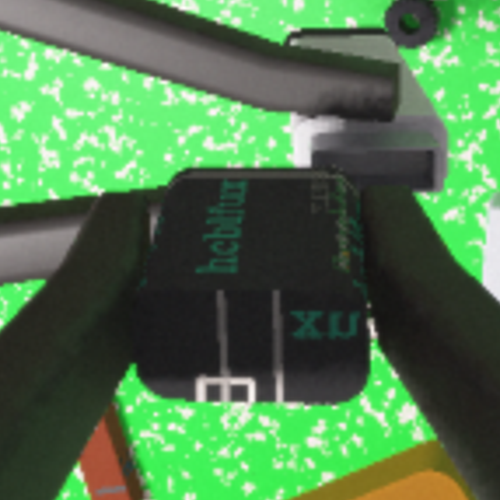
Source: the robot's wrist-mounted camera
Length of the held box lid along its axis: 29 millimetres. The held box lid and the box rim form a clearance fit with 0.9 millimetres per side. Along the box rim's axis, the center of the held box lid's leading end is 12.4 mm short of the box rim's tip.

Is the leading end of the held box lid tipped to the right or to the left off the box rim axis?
right

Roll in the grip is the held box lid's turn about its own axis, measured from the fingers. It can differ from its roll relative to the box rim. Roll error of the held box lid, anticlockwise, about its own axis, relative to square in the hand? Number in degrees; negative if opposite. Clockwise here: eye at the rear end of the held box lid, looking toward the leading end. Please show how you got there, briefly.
Across its leading end, its midline runs from x=167, y=211 to x=358, y=212
Square in the fingers, that would run from x=167, y=211 to x=358, y=213
So it's rolled about 0°
So: 0

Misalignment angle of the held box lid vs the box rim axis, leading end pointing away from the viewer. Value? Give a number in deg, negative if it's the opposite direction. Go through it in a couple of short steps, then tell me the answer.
Leading end at x=261, y=212
20 mm back along its center line: x=254, y=298
If it were straight, that would be at x=261, y=273
The difference has a component of 24.7 px away from the viewer
At about 8.84 px/mm, that's 24.7 / 8.84 = 2.8 mm
Its rear end leans asin(2.8 / 20) = 8° that way, so its leading end points toward the viewer
So: -8

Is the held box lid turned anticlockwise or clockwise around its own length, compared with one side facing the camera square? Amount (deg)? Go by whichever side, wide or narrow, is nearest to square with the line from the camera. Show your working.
Across its leading end, its midline runs from x=167, y=211 to x=358, y=212
Square to the camera, that would run from x=167, y=201 to x=358, y=223
So it's rolled about 7° anticlockwise
So: 7° anticlockwise

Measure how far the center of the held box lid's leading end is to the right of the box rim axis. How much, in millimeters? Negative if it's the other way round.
-15.7

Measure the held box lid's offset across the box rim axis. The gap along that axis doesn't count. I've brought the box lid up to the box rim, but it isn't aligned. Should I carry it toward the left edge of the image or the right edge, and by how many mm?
The right edge, 15.7 mm
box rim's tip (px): x=377, y=171
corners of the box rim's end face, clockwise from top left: x=311, y=149, x=443, y=146, x=444, y=193, x=313, y=196
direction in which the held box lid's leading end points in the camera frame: [0.13, -0.27, 0.95]
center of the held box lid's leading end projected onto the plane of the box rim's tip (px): x=262, y=182
